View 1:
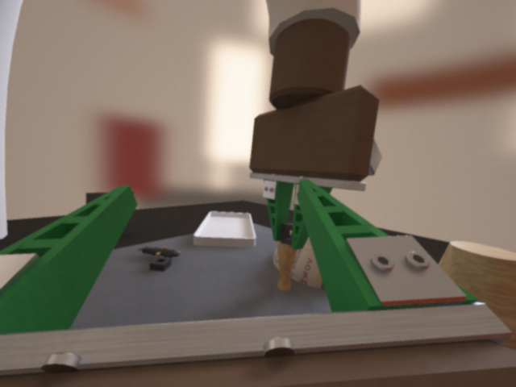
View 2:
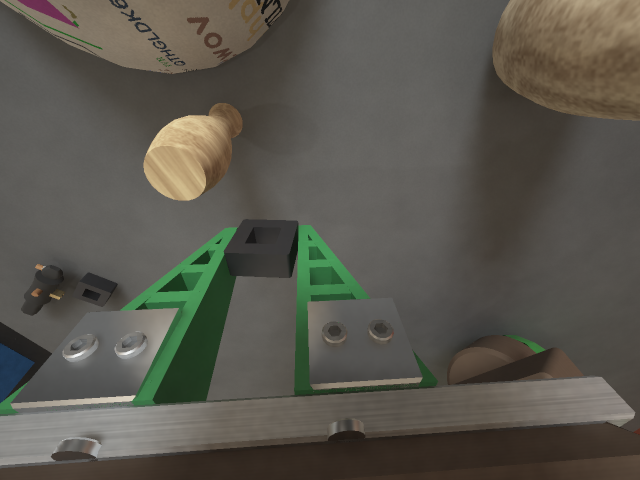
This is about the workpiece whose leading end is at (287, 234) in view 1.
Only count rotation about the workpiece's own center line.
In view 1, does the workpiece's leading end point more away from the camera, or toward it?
toward
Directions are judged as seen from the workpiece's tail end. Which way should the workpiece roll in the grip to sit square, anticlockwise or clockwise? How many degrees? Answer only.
8 degrees anticlockwise
